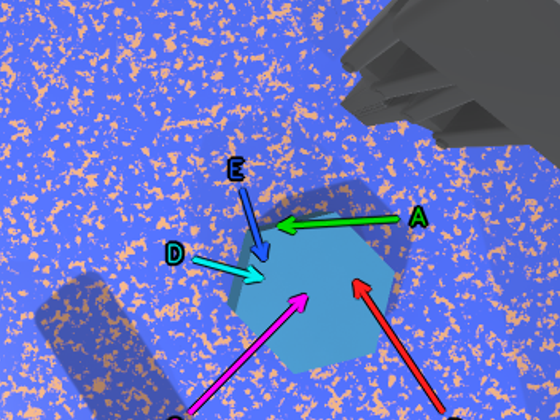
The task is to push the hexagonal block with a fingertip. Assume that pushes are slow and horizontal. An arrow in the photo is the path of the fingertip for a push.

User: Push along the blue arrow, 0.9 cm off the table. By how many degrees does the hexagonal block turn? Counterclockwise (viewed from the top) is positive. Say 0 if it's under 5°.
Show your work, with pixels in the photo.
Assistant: The push goes from (242, 190) to (263, 258).
In the photo, it goes mostly down.
The center of mass is at (307, 288).
The push's line passes left of the center of mass.
Pushing down, left of the center of mass, turns it counterclockwise.
Answer: 20
